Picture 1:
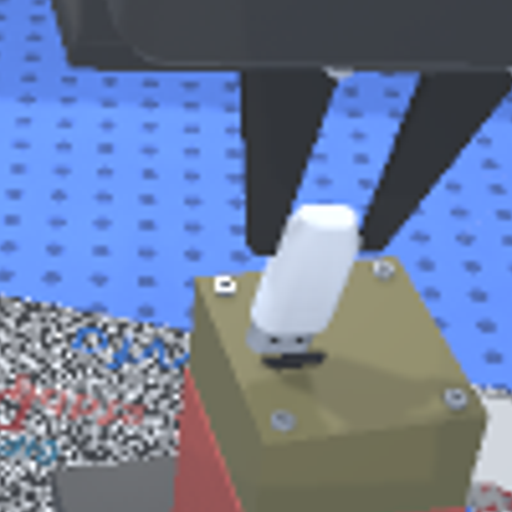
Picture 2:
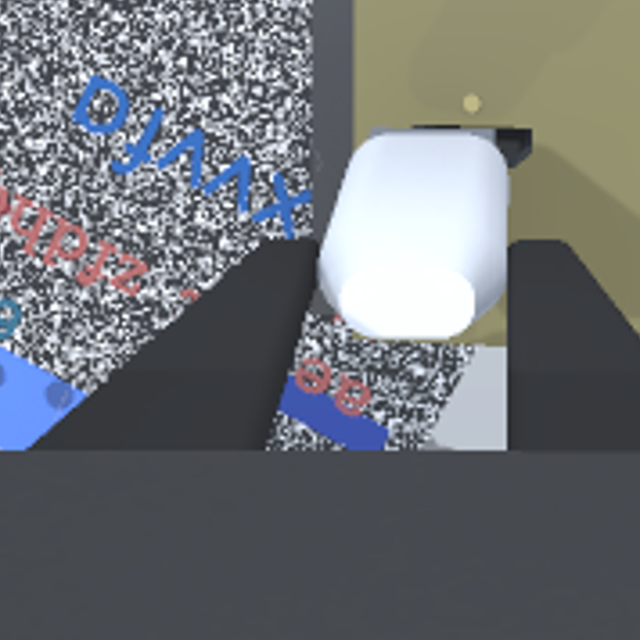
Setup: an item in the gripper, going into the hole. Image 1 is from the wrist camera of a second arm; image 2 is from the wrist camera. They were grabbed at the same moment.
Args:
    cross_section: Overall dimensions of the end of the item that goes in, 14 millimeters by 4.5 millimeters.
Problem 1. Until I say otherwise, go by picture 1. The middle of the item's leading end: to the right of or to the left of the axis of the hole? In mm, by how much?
3.9 mm left
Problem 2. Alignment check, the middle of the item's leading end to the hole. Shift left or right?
Right
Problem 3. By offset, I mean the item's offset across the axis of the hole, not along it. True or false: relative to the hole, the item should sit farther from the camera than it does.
True
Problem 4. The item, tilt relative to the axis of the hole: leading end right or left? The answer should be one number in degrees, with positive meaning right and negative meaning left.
-9.0
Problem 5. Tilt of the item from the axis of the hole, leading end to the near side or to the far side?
Far side
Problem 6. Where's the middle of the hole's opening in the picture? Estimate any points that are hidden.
(295, 360)
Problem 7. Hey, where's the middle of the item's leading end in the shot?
(278, 346)
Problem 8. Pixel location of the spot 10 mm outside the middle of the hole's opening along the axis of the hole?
(300, 325)
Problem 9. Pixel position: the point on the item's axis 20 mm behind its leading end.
(303, 281)
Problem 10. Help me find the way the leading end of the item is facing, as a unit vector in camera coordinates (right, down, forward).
[-0.16, 0.64, 0.75]
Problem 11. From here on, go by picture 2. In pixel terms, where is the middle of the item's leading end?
(433, 145)
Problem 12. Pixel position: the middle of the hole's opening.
(471, 146)
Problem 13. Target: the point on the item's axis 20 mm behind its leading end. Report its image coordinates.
(421, 216)
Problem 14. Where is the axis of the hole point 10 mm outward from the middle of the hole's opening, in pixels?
(459, 165)
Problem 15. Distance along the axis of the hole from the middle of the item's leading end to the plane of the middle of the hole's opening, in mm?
4.0 mm
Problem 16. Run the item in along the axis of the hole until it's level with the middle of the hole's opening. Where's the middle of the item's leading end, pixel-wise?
(438, 138)
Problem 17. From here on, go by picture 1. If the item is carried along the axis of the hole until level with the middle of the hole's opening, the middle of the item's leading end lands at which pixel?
(276, 360)
